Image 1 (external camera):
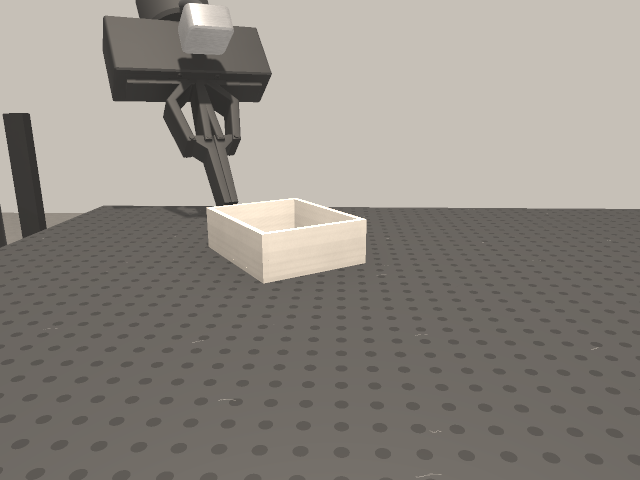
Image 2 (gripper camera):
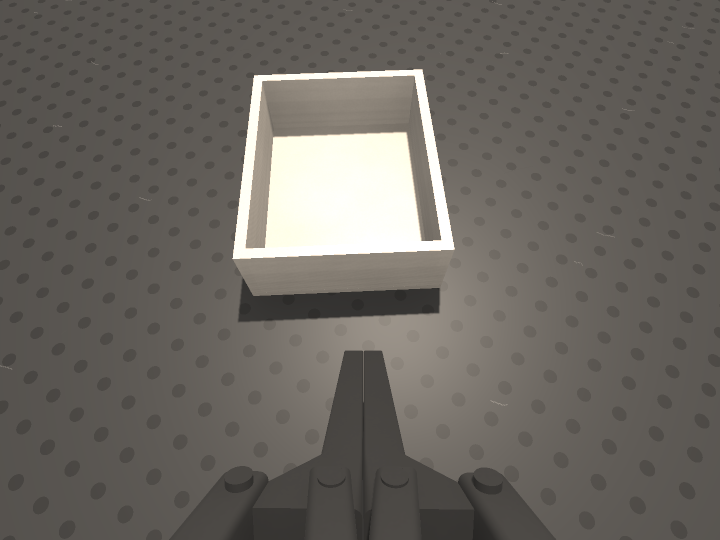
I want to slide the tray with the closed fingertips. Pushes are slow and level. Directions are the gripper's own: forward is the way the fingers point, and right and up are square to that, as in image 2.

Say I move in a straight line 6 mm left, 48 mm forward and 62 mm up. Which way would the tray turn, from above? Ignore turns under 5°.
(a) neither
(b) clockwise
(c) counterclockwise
a

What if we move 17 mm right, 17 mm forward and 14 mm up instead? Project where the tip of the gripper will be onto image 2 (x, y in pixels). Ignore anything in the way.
(410, 327)

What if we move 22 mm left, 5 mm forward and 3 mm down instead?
(297, 386)

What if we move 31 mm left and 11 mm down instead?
(267, 416)

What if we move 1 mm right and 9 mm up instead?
(364, 356)
